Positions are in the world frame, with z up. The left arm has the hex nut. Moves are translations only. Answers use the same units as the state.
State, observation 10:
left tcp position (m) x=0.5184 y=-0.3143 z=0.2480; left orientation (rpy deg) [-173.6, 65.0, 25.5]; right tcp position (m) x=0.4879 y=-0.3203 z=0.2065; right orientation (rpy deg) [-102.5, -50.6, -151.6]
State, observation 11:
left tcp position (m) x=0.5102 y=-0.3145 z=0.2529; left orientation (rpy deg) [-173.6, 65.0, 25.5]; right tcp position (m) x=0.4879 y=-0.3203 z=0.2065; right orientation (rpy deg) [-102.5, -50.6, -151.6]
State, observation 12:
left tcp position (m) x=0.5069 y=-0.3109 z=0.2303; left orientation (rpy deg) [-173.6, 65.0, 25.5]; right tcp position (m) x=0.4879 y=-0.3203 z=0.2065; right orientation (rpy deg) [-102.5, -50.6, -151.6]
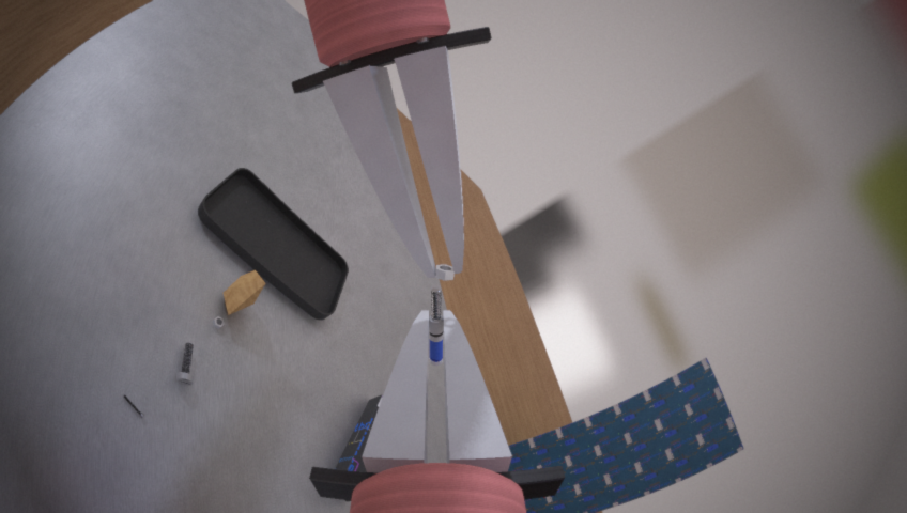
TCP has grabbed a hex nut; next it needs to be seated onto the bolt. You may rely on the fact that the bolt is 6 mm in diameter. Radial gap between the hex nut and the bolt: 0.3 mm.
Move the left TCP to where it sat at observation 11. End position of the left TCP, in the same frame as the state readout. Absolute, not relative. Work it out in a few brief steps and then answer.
Now at x=0.5069 y=-0.3109 z=0.2303
Move by x=0.0033 y=-0.0036 z=0.0226
x: 0.5069 + 0.0033 = 0.5102
y: -0.3109 - 0.0036 = -0.3145
z: 0.2303 + 0.0226 = 0.2529
Answer: x=0.5102 y=-0.3145 z=0.2529

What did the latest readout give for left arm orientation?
[-173.6, 65.0, 25.5]
